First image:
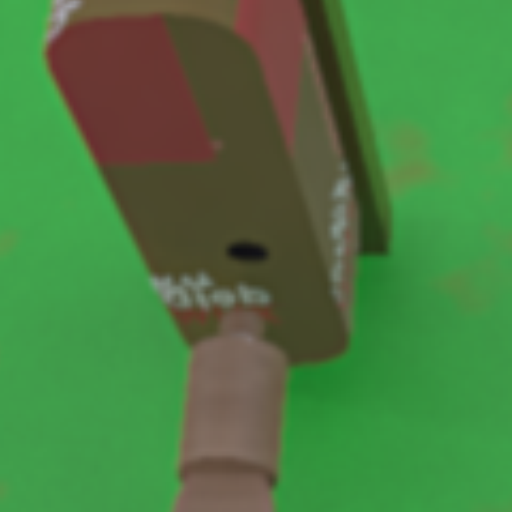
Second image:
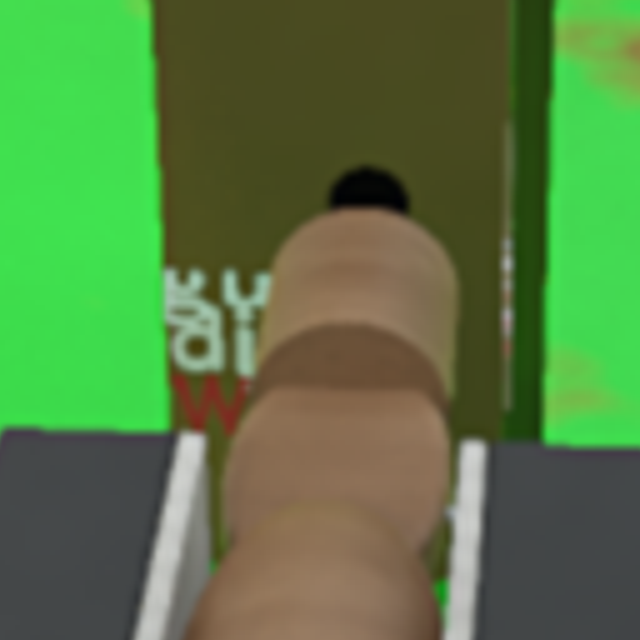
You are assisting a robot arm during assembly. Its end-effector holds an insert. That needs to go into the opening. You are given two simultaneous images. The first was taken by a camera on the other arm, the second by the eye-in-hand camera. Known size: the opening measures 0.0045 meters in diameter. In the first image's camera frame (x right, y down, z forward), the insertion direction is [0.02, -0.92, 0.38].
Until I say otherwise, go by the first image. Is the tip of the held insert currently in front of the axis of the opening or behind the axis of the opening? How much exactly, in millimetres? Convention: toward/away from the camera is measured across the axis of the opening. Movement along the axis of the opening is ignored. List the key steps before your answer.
The first image: tip at (242, 319), opening at (247, 252)
The second image: tip at (368, 254), opening at (368, 202)
Let g be the gap along the axis, d the offset away from the first image's camera, and s the offset to the right in the first image
s ≈ 0.2 mm
In the first image it looks 6.6 mm out along the axis: 0.88 g + 0.48 d = 6.6
In the second image it looks 2.8 mm out along the axis: 0.47 g + 0.88 d + 0.1 s = 2.8
Solving: g = 8.2 mm, d = -1.2 mm
Answer: in front, 1.2 mm
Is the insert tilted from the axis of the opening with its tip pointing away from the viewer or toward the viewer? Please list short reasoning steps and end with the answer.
Tip at (242, 319)
10 mm back along its center line: (233, 410)
If it were straight, that would be at (233, 412)
The difference has a component of 2.0 px toward the viewer
At about 4.2 px/mm, that's 2.0 / 4.2 = 0.5 mm
Its back end leans asin(0.5 / 10) = 3° that way, so its tip points away from the viewer
Answer: away
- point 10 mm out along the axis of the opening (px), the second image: (356, 289)
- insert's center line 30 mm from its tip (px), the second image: (331, 548)
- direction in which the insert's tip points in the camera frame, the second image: [-0.08, -0.47, 0.88]
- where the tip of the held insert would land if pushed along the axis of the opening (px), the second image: (378, 183)
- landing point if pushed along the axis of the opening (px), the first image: (250, 246)
